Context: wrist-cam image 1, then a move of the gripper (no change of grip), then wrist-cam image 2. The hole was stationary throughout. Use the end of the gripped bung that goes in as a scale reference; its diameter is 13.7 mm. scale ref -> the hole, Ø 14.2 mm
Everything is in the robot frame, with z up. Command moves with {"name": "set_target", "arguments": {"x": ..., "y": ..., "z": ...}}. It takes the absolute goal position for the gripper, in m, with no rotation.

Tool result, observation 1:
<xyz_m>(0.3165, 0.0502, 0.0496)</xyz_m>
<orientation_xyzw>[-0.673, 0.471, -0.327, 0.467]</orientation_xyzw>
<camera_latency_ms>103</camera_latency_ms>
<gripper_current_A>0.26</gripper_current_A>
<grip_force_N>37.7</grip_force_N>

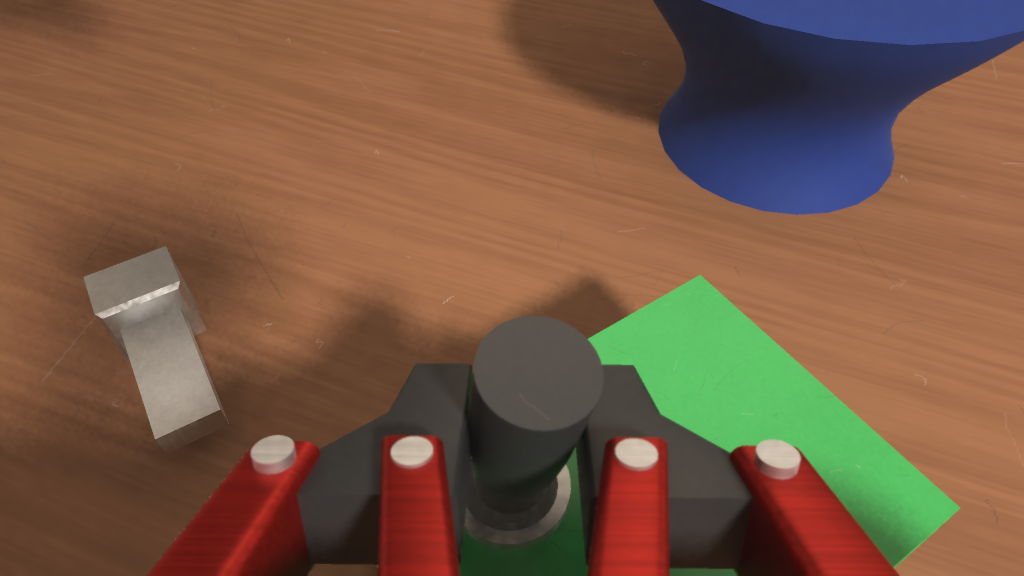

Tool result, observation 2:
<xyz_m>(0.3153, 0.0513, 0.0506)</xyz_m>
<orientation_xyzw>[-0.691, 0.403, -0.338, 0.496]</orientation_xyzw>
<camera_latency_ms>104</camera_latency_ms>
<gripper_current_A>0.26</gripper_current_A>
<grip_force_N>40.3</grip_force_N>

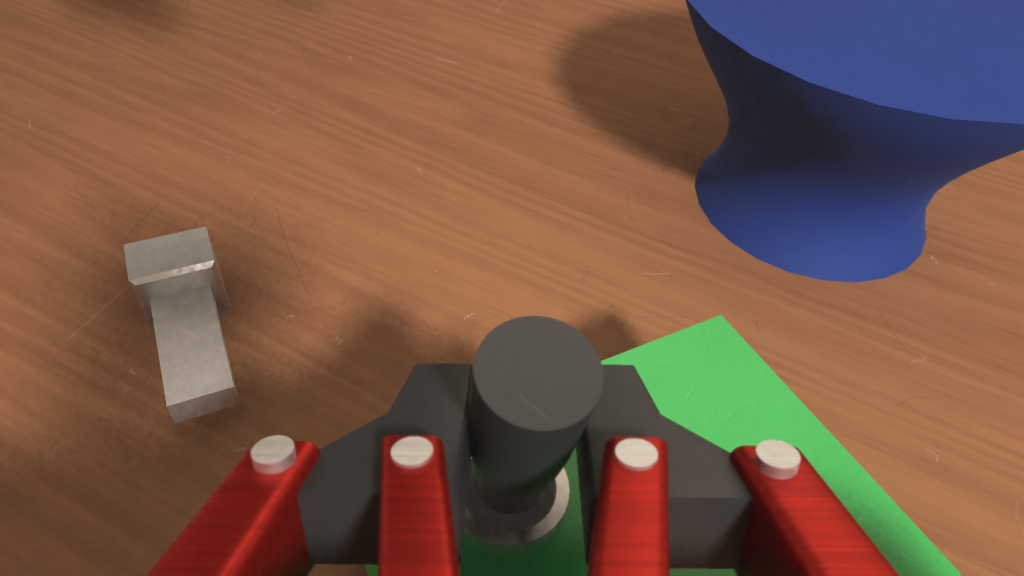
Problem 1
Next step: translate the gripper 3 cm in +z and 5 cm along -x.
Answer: {"name": "set_target", "arguments": {"x": 0.2653, "y": 0.0513, "z": 0.0806}}
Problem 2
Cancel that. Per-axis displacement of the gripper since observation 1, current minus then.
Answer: (-0.0012, 0.0011, 0.0010)
